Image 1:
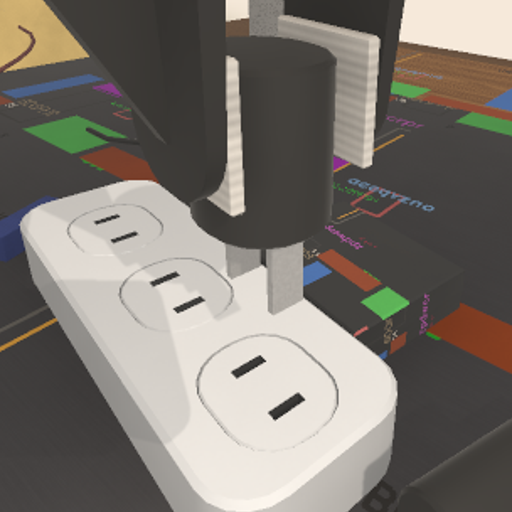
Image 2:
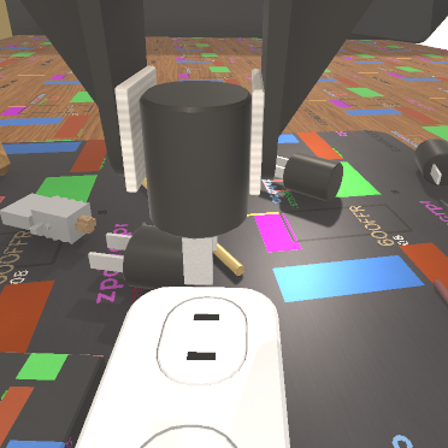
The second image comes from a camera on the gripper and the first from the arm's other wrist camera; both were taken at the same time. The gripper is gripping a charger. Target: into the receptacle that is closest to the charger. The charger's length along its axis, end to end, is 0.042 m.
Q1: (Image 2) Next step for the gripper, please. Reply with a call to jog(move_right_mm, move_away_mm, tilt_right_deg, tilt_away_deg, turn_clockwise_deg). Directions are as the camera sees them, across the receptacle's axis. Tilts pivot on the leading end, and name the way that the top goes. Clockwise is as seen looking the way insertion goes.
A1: jog(0.0, 0.0, 0, 0, 0)
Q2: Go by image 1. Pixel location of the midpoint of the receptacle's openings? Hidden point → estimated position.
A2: (267, 385)
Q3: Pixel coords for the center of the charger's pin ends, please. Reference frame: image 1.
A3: (264, 288)
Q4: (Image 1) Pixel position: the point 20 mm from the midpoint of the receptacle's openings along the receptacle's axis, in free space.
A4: (264, 302)
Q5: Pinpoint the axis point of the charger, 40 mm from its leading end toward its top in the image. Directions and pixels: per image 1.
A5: (257, 65)
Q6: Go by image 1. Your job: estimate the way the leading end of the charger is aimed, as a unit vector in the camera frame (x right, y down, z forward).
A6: [-0.03, 0.91, 0.41]
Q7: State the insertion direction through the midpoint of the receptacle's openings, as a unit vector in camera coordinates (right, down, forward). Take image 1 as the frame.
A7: [-0.03, 0.91, 0.41]
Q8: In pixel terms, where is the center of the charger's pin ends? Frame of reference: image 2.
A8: (202, 265)
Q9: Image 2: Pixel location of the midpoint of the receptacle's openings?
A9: (204, 335)
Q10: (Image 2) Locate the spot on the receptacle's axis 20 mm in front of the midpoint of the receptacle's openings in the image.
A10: (202, 275)
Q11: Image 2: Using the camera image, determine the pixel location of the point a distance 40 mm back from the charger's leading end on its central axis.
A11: (197, 103)
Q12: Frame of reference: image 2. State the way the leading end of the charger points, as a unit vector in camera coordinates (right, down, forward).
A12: [-0.03, 0.91, 0.41]
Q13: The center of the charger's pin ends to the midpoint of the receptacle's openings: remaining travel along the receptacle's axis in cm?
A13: 2.30 cm
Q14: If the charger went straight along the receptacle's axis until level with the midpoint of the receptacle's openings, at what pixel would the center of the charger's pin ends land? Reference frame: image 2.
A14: (204, 335)
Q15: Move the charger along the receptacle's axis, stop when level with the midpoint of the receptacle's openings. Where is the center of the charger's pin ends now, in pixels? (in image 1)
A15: (267, 385)
